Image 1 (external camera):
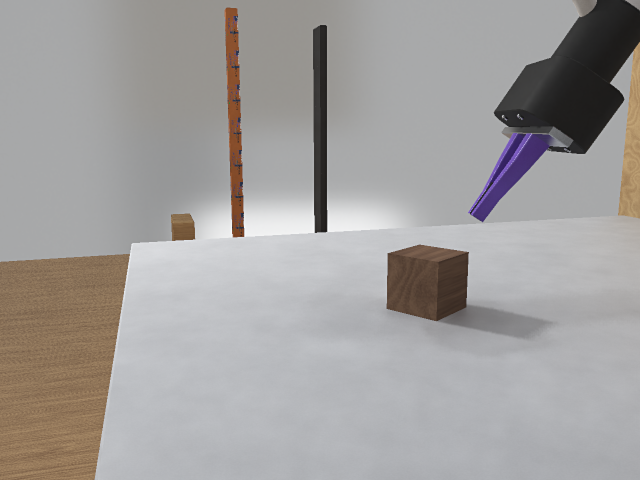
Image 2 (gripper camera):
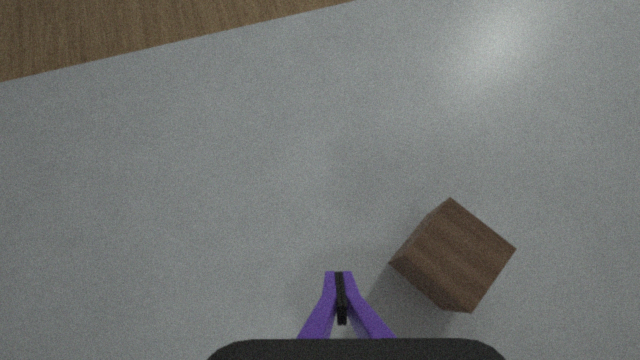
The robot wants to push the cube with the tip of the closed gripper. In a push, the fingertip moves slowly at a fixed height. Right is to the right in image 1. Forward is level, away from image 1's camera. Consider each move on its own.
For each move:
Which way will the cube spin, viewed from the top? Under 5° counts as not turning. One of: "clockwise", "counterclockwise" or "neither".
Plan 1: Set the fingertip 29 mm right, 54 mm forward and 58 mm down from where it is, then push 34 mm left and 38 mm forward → counterclockwise
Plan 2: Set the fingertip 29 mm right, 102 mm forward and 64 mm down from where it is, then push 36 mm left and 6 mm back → counterclockwise
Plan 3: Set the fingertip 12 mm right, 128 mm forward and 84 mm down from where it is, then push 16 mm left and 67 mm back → clockwise
